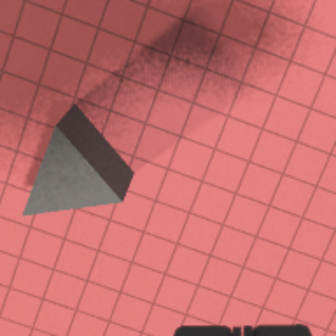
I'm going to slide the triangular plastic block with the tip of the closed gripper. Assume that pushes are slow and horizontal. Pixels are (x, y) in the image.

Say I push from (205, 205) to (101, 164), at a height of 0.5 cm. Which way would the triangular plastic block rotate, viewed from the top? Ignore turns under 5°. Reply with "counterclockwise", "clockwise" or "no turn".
no turn
